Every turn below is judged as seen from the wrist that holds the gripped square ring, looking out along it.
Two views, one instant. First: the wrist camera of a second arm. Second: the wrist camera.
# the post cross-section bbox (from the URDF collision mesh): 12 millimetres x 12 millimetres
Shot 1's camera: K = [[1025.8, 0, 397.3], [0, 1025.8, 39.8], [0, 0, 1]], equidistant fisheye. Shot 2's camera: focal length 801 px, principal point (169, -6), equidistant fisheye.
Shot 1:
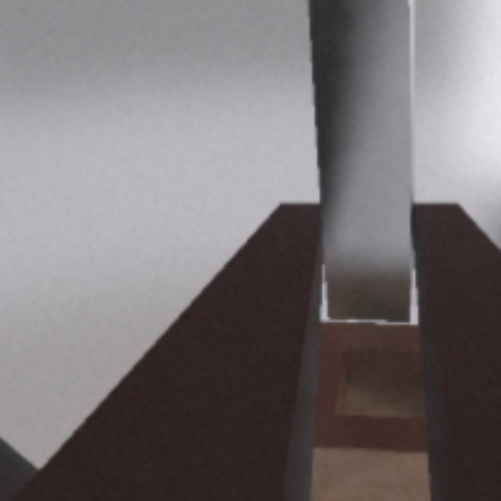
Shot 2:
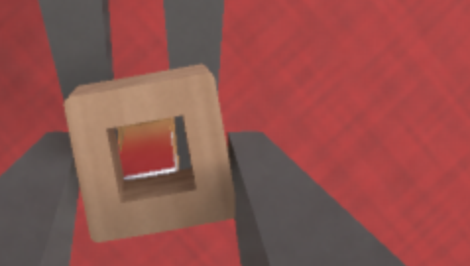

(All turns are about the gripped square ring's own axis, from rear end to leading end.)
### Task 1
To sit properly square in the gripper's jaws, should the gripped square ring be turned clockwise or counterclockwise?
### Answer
clockwise
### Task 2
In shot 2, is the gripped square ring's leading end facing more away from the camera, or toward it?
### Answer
away
